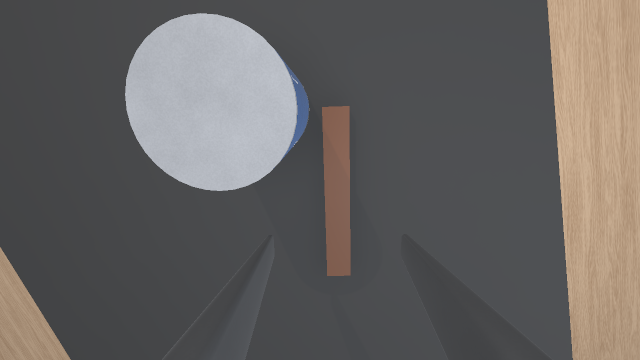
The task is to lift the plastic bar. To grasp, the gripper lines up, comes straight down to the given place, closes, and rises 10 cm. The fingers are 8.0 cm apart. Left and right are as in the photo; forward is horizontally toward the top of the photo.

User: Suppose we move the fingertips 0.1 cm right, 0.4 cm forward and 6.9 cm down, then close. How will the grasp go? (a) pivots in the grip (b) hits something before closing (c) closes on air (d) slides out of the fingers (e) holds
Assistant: e
